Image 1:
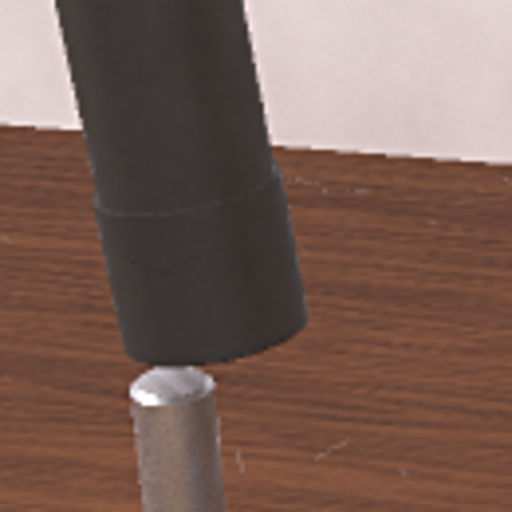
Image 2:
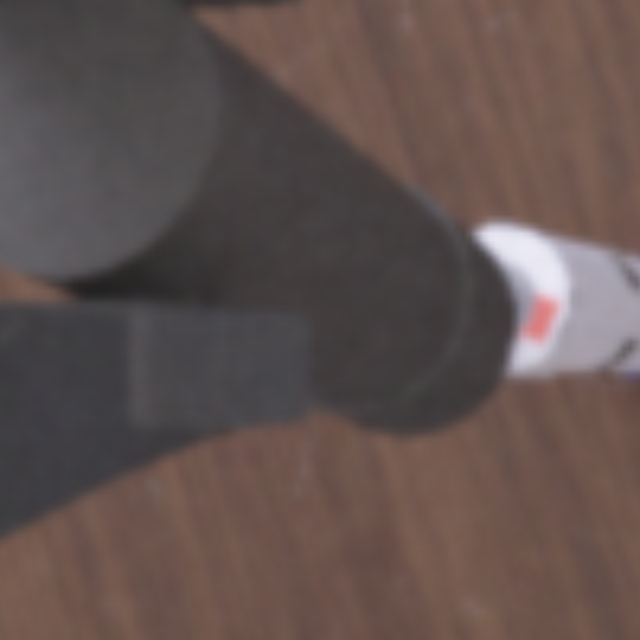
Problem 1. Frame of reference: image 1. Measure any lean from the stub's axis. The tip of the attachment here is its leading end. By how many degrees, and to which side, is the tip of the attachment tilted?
6° to the right

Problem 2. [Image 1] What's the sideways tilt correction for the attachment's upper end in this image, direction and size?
Right, 6°

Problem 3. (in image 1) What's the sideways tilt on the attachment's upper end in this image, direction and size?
Left, 6°

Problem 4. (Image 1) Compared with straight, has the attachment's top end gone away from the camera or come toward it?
Away

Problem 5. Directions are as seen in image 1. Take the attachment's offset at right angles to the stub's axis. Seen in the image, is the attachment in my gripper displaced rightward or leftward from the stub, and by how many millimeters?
Rightward, 6 mm
